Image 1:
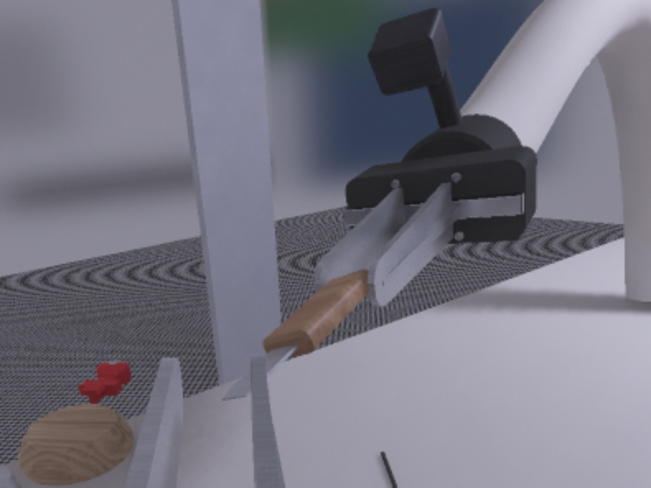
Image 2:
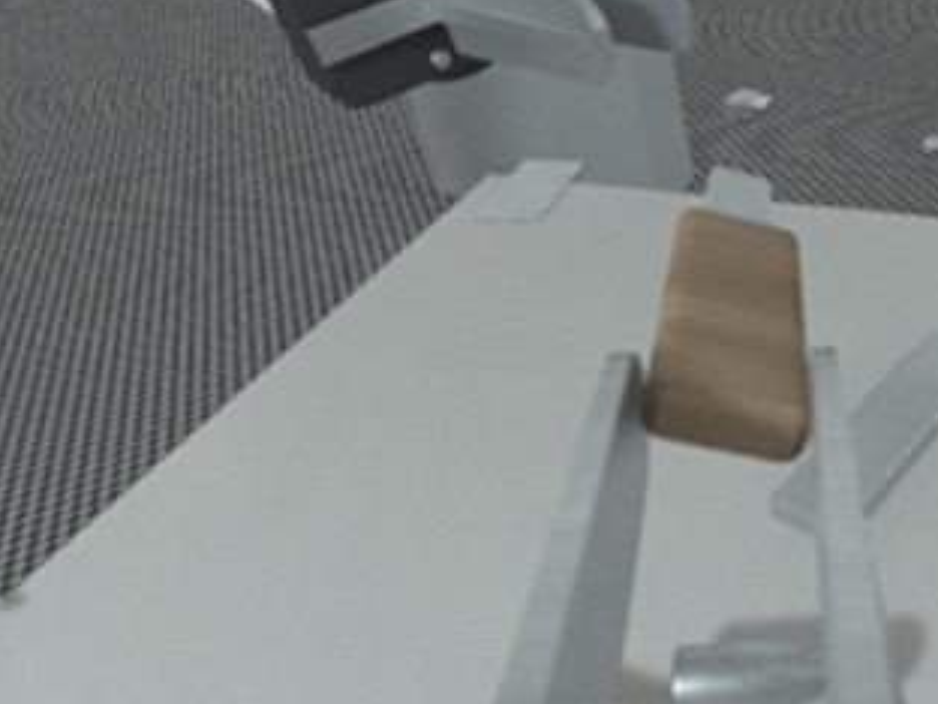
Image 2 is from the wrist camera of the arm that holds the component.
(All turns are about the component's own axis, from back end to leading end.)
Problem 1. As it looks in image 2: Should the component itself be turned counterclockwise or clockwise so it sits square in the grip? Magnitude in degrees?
Counterclockwise, 16 degrees
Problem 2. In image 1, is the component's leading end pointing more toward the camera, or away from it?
Toward
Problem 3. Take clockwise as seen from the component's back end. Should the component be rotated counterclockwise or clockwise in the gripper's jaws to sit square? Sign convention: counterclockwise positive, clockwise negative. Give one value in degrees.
16
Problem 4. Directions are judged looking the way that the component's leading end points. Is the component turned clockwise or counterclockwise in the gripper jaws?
Clockwise
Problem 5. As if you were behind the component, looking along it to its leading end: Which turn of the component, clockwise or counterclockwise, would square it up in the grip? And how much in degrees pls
Counterclockwise, 16 degrees
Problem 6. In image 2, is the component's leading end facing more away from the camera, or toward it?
Away
